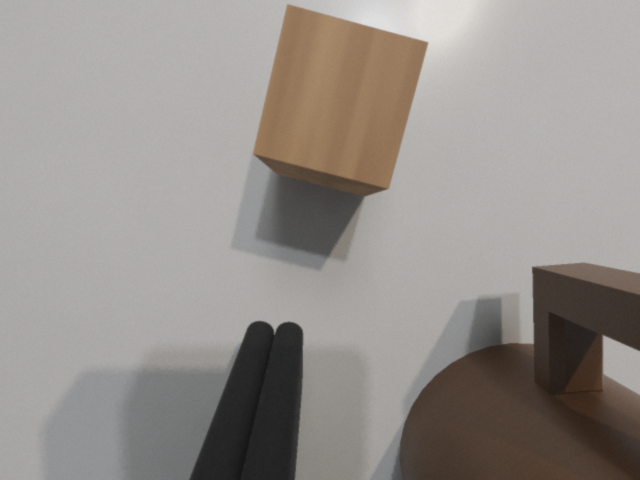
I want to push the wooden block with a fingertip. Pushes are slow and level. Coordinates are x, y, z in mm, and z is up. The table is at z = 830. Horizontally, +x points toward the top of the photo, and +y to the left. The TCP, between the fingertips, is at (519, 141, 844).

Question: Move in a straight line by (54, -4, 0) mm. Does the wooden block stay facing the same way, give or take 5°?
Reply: No.
